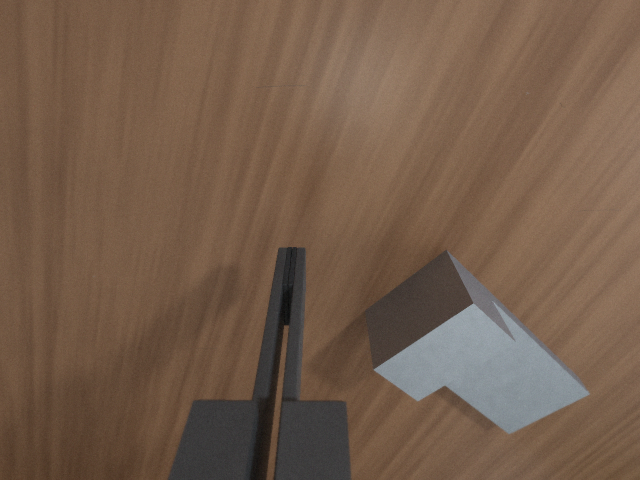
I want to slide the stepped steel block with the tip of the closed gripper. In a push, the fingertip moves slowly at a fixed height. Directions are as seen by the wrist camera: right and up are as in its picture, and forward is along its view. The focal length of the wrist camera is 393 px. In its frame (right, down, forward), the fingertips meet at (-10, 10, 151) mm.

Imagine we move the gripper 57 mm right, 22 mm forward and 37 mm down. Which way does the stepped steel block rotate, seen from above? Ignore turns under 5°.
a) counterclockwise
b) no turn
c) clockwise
b

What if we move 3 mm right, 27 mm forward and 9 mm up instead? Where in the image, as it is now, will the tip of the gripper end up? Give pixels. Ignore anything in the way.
(302, 242)

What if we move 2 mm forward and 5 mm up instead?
(293, 252)
